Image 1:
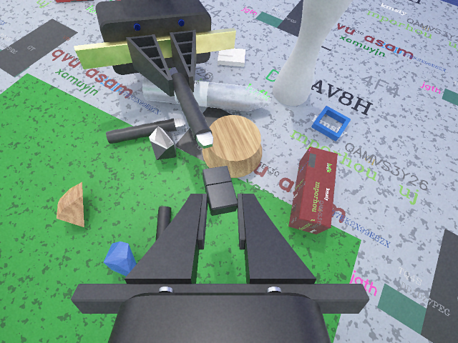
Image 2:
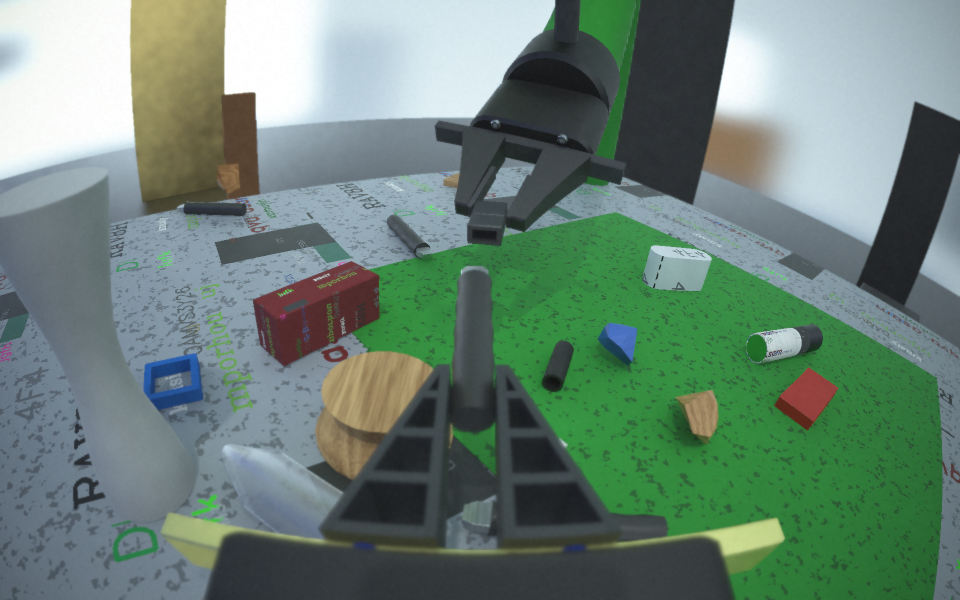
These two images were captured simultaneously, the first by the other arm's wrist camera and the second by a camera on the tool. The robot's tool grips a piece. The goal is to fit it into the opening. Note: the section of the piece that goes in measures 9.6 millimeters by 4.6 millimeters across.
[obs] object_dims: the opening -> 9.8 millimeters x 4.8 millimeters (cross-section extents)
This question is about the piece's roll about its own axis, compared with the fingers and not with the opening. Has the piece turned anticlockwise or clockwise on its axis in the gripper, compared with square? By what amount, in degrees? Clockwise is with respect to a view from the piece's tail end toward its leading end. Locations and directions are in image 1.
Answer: 0°

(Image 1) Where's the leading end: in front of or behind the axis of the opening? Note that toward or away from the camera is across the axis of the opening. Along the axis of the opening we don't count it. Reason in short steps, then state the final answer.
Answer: Image 1: leading end at (208, 146), opening at (214, 171)
Image 2: leading end at (474, 269), opening at (484, 235)
Let g be the gap along the axis, d the offset away from image 1's camera, and s the offset to the right in image 1
s ≈ 0.0 mm
In image 1 it looks 15.8 mm out along the axis: 0.85 g - 0.53 d = 15.8
In image 2 it looks 12.6 mm out along the axis: 0.49 g + 0.87 d + 0.05 s = 12.6
Solving: g = 20.4 mm, d = 3.0 mm
Answer: Behind

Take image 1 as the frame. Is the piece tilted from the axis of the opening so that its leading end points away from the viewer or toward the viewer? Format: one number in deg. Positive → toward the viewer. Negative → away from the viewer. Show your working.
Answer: Leading end at (208, 146)
50 mm back along its center line: (184, 94)
If it were straight, that would be at (194, 92)
The difference has a component of 1.4 px toward the viewer
At about 1.16 px/mm, that's 1.4 / 1.16 = 1.2 mm
Its tail end leans asin(1.2 / 50) = 1° that way, so its leading end points away from the viewer
Answer: -1

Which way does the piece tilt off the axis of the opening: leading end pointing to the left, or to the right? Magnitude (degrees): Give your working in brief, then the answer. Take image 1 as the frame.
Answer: Leading end at (208, 146)
50 mm back along its center line: (184, 94)
If it were straight, that would be at (194, 92)
The difference has a component of 10.1 px to the left
At about 1.4 px/mm, that's 10.1 / 1.4 = 7.2 mm
Its tail end leans asin(7.2 / 50) = 8° that way, so its leading end points to the right
Answer: 8° right
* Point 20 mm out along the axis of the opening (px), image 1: (207, 143)
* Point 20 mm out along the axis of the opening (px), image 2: (476, 262)
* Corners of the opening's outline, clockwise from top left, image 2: (471, 229), (496, 231), (496, 241), (471, 239)
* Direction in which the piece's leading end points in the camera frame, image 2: [0.00, -0.60, 0.80]
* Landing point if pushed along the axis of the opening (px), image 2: (482, 241)
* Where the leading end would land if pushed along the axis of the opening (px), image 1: (215, 174)
